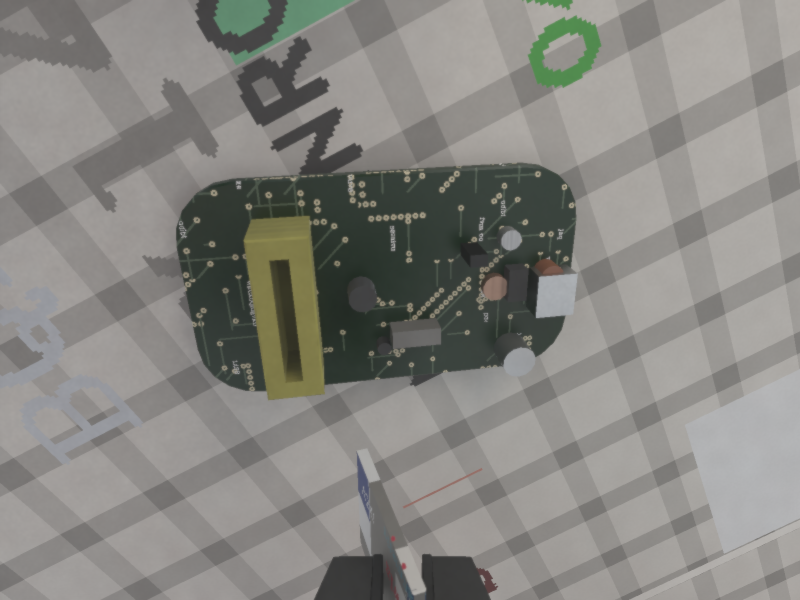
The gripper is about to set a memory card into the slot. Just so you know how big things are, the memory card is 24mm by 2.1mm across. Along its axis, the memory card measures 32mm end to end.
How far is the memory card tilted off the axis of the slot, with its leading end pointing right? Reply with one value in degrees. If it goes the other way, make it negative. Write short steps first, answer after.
Leading end at (363,496)
20 mm back along its center line: (393,579)
If it were straight, that would be at (373,583)
The difference has a component of 20.7 px right
At about 5.93 px/mm, that's 20.7 / 5.93 = 3.5 mm
Its rear end leans asin(3.5 / 20) = 10° that way, so its leading end points left
Answer: -10

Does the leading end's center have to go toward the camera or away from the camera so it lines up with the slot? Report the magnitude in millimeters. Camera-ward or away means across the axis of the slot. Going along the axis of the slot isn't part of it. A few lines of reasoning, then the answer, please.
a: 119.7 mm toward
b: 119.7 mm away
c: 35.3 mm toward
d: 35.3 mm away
Leading end at (363,496), slot at (287,324)
Gap along the axis ≈ 8.3 mm
Pushed straight in, it lands at (360,467)
Its miss has a component of 147.7 px away from the camera
Scale that way ≈ 4.18 px/mm
Offset = 147.7 / 4.18 = 35.3 mm
Answer: c

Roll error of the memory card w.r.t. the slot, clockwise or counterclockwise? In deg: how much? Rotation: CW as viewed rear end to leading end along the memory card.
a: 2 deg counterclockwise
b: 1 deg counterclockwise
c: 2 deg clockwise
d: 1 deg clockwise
c
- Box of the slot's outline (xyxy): [269, 259, 303, 382]
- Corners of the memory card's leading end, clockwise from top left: (356,450), (366,447), (369,538), (360,540)
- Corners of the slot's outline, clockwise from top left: (269,260), (288,259), (303,381), (285,382)
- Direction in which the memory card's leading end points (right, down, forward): [-0.32, -0.39, 0.86]
